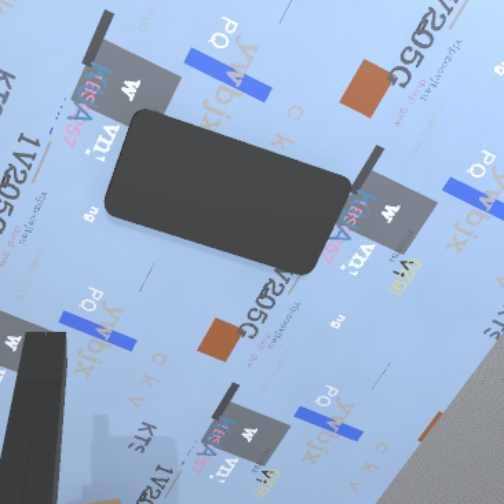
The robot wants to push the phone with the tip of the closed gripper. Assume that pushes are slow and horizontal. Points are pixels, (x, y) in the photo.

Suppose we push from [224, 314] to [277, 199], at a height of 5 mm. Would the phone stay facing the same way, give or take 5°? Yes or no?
No

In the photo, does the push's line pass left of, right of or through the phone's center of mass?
Right of it

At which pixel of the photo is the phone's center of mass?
[226, 194]
